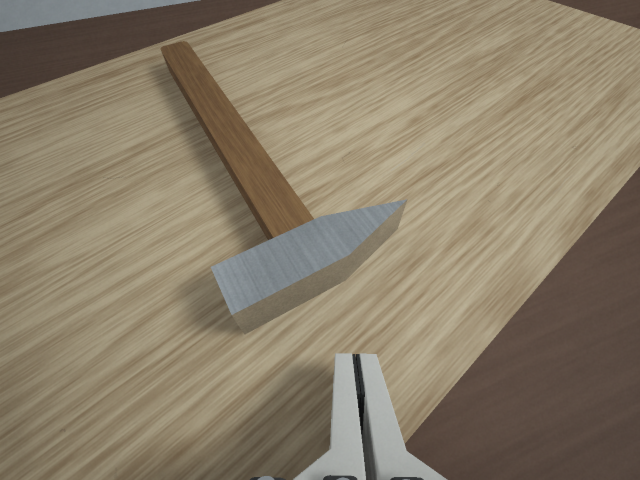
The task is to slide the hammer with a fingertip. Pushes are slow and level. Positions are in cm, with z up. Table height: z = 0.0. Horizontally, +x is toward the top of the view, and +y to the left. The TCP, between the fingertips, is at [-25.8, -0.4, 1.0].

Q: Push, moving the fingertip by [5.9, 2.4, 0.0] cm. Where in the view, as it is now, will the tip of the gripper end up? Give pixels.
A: [292, 232]

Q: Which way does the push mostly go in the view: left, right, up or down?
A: up

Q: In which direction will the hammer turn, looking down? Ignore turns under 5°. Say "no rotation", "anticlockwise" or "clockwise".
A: no rotation
